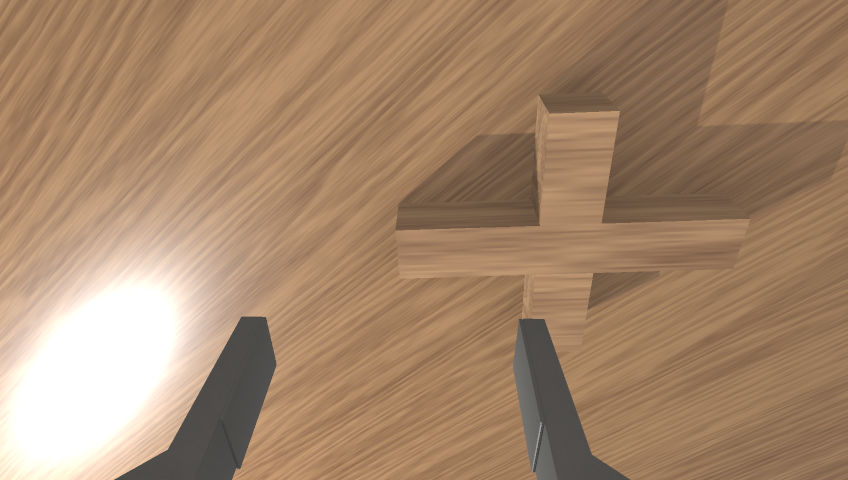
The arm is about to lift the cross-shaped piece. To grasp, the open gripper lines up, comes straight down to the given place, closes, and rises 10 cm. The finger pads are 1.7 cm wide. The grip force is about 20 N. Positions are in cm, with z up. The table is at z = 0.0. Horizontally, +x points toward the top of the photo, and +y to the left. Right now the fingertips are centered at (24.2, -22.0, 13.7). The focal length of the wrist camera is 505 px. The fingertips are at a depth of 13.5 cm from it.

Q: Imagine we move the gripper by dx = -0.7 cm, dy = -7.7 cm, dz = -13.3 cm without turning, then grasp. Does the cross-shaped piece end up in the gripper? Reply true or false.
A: true
